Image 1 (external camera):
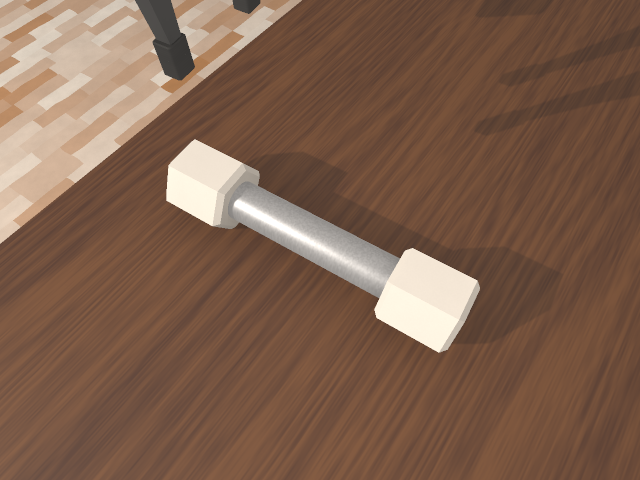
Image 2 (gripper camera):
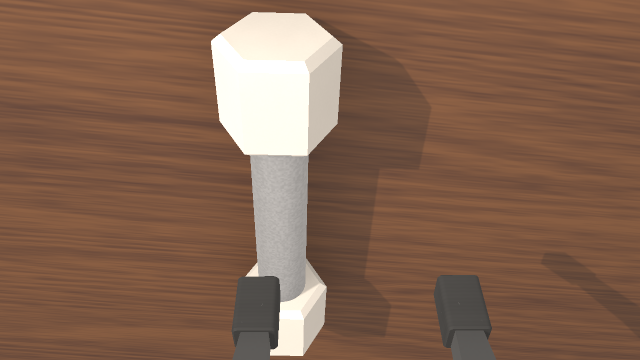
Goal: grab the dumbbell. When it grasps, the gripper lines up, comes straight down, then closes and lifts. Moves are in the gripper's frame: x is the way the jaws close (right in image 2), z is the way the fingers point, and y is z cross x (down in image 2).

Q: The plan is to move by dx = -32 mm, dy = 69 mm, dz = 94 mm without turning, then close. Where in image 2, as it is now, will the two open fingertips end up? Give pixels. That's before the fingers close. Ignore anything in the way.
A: [229, 213] and [316, 212]

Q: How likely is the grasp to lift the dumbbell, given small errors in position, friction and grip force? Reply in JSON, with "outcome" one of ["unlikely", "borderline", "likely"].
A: {"outcome": "likely"}

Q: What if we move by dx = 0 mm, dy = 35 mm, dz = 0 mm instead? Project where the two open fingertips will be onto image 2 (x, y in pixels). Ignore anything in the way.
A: [286, 355] and [419, 354]

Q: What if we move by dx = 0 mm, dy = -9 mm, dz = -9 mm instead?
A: [276, 293] and [445, 292]
